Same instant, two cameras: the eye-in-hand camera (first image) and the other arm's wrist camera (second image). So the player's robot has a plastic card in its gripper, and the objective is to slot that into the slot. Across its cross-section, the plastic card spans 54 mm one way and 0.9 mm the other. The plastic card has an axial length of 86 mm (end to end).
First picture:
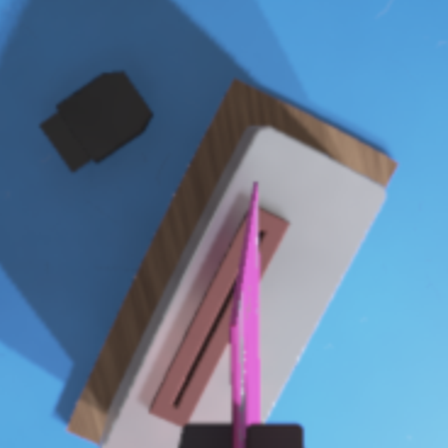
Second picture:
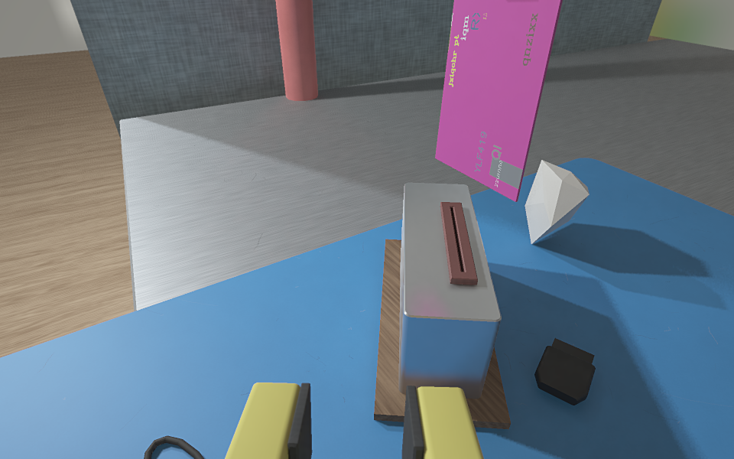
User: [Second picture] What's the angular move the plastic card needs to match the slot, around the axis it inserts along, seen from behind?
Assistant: 28 degrees clockwise
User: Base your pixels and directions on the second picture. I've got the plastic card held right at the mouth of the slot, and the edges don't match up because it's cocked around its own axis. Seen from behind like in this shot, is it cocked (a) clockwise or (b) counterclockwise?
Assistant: b
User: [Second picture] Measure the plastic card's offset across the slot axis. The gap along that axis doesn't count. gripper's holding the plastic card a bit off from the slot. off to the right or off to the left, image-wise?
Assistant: to the right
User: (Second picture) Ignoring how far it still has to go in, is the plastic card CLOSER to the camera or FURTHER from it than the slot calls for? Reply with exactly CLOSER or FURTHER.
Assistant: CLOSER
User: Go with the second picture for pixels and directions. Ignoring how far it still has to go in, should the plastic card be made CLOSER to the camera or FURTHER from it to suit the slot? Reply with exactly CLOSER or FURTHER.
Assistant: FURTHER
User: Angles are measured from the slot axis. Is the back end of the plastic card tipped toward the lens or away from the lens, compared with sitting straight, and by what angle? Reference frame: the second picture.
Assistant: Away from the lens, 9°
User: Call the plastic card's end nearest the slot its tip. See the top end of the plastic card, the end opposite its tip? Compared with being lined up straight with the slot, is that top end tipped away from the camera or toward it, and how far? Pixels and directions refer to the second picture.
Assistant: Away from the camera, 9 degrees.
